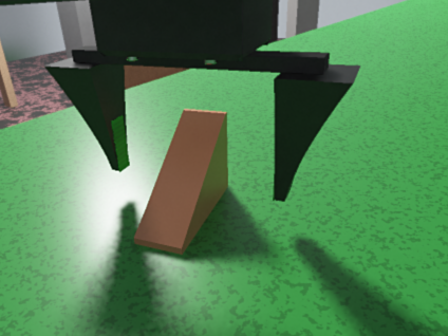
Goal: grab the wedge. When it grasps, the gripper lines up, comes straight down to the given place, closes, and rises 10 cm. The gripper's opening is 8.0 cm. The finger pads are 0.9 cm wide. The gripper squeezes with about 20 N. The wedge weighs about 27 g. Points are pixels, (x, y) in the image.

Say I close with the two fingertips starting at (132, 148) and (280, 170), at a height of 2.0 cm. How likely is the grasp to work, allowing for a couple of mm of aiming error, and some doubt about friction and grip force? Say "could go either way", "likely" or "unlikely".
likely
